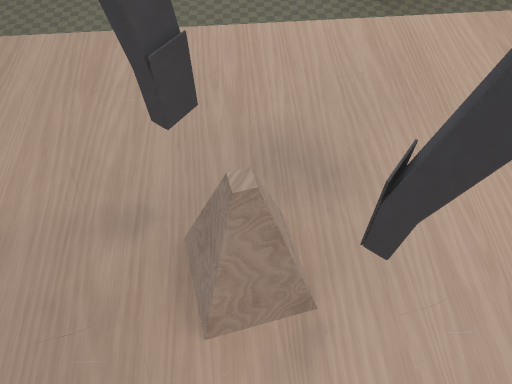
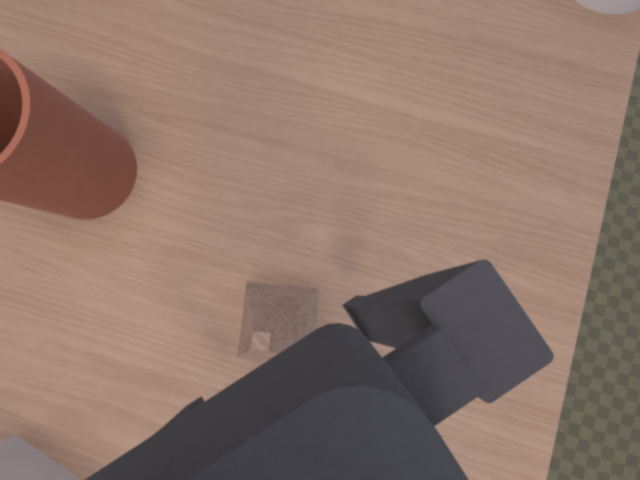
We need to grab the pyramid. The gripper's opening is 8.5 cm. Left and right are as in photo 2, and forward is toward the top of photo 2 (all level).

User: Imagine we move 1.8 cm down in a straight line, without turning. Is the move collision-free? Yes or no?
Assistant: Yes
